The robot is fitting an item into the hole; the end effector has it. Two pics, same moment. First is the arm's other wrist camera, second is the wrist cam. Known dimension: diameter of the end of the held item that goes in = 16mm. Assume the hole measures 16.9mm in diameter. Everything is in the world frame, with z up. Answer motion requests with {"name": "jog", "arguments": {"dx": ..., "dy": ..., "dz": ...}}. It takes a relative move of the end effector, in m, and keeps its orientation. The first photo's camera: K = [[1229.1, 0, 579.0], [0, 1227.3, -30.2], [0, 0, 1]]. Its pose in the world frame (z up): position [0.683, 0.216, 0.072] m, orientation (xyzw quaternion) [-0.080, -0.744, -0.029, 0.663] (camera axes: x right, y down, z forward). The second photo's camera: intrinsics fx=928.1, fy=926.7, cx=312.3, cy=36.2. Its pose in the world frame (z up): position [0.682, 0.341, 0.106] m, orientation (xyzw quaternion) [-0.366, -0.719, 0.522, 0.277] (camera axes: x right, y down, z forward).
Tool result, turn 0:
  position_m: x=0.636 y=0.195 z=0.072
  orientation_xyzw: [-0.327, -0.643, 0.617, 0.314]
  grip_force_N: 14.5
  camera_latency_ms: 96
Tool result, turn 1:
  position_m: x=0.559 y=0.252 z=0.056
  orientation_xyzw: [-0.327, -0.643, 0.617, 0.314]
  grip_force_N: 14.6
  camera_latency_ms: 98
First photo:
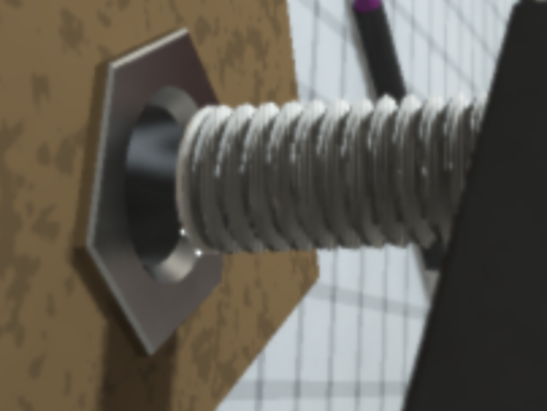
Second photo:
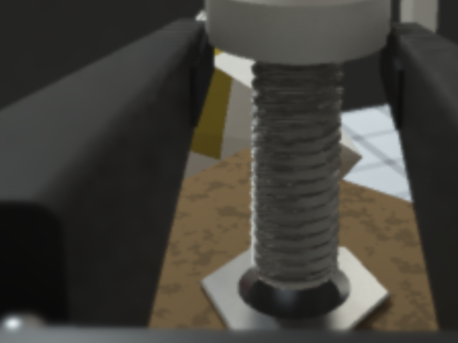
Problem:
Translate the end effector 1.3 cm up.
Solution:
{"name": "jog", "arguments": {"dx": 0.000, "dy": 0.000, "dz": 0.013}}
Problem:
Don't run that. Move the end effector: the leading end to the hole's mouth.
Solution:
{"name": "jog", "arguments": {"dx": 0.000, "dy": 0.000, "dz": -0.004}}
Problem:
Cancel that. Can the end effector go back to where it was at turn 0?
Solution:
{"name": "jog", "arguments": {"dx": 0.077, "dy": -0.057, "dz": 0.016}}
